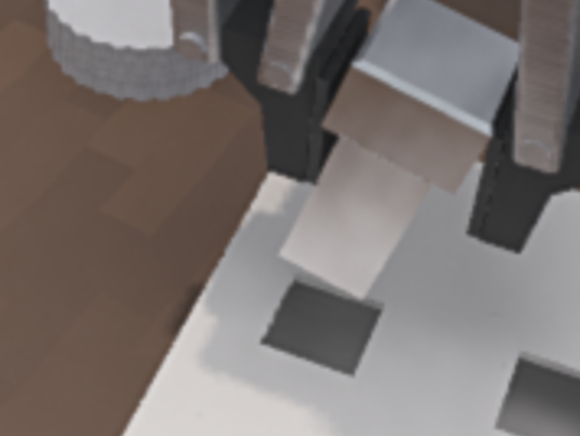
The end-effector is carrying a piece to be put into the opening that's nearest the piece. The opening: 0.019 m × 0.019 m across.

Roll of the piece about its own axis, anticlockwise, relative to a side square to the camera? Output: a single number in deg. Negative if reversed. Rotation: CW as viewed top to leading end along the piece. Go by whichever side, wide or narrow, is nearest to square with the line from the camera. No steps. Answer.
2

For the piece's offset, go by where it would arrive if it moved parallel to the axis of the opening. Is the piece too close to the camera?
No.

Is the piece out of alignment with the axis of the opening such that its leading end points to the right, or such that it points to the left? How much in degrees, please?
left, 15°

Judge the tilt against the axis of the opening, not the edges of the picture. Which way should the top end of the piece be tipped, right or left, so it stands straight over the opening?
It should be tipped left.

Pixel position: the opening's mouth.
(322, 323)

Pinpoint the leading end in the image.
(335, 247)

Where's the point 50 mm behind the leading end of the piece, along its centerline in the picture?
(443, 56)

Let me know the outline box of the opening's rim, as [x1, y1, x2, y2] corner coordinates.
[258, 272, 385, 377]

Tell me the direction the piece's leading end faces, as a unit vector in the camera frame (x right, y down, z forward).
[-0.25, 0.63, 0.73]

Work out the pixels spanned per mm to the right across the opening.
5.2

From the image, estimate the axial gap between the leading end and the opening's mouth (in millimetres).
20.9 mm

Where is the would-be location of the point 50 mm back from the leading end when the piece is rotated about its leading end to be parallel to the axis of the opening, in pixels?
(363, 40)

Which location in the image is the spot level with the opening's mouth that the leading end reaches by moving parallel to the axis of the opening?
(325, 317)
